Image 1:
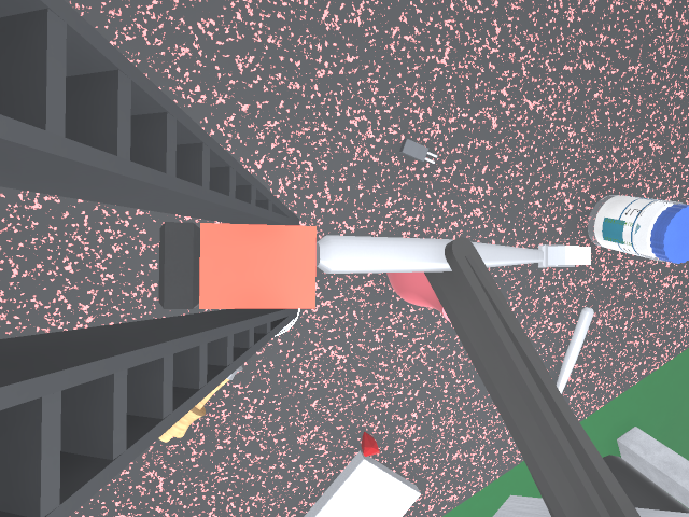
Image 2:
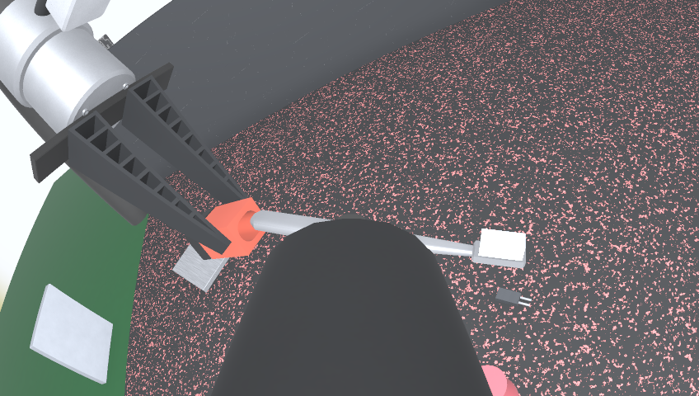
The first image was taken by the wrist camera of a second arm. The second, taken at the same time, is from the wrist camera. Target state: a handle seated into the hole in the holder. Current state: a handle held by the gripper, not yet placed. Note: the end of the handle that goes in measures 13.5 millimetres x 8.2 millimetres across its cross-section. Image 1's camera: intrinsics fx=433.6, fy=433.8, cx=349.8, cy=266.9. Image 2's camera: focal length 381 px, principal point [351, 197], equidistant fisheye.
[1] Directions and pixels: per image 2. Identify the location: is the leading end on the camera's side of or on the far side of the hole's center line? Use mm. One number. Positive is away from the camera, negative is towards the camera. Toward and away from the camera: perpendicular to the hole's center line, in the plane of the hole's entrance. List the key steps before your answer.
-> Image 2: leading end at [253, 218], hole at [249, 225]
Image 1: leading end at [316, 254], hole at [313, 267]
Let g be the gap along the axis, d the offset away from image 2's camera, and s the offset downward in image 2
s ≈ -3.4 mm
In image 2 it looks 3.1 mm out along the axis: 0.66 g + 0.75 d + 0.01 s = 3.1
In image 1 it looks 1.2 mm out along the axis: 1.0 g - 0.04 d - 0.07 s = 1.2
Solving: g = 1.1 mm, d = 3.2 mm
Answer: 3.2
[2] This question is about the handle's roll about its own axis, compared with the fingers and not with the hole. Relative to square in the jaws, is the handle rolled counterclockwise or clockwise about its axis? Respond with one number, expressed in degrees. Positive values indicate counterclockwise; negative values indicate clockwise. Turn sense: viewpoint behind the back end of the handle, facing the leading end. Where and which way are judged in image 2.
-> 20
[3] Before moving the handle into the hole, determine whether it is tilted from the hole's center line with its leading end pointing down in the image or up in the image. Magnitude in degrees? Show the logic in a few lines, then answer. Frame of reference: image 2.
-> Leading end at [253, 218]
50 mm back along its center line: [333, 231]
If it were straight, that would be at [321, 205]
The difference has a component of 29.0 px down in the image
At about 1.97 px/mm, that's 29.0 / 1.97 = 14.7 mm
Its back end leans asin(14.7 / 50) = 17° that way, so its leading end points up in the image
Answer: 17 degrees up
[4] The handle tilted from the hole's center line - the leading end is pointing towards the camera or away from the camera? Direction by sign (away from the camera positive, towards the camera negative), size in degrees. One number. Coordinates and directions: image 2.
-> -13
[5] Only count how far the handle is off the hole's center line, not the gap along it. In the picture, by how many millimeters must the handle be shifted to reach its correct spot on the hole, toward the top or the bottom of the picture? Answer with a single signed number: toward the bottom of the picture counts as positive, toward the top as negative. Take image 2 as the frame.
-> +3.4 mm
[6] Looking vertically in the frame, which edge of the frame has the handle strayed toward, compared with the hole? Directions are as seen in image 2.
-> The top edge
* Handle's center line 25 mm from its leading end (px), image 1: [376, 254]
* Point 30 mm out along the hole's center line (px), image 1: [396, 268]
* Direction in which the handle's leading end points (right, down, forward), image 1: [-0.86, 0.01, -0.51]
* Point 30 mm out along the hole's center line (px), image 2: [287, 218]
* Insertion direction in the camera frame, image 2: [-0.82, 0.17, 0.54]
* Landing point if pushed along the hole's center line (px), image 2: [252, 219]
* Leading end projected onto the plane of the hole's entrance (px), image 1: [313, 254]
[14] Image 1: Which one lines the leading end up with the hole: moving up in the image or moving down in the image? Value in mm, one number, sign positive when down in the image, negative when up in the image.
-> 4.6
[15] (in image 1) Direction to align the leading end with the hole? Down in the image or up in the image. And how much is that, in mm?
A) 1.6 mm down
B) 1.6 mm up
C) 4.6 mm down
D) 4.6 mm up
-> C
